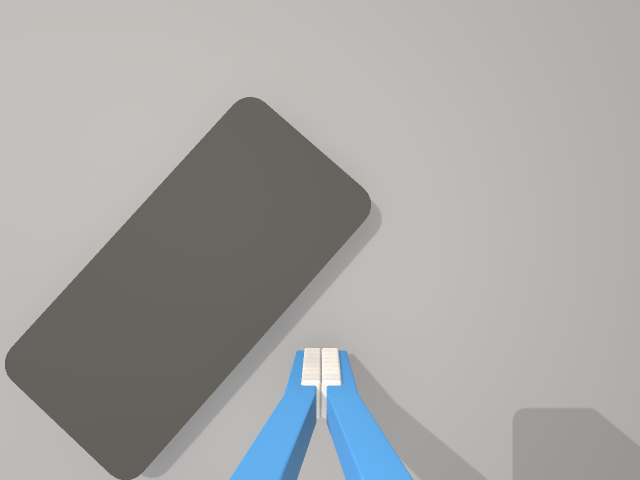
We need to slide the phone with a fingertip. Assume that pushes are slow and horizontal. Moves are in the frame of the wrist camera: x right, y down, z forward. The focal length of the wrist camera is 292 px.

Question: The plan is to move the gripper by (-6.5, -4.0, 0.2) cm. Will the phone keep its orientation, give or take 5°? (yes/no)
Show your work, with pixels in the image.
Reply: The push goes from (321, 363) to (166, 265).
In the image, it goes mostly left.
The center of mass is at (194, 282).
The push's line passes through the center of mass.
Pushing left, through the center of mass, slides it with almost no turn.
Answer: yes

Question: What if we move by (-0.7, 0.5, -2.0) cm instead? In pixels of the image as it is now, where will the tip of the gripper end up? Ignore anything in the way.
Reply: (300, 402)

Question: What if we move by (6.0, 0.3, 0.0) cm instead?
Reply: (466, 371)
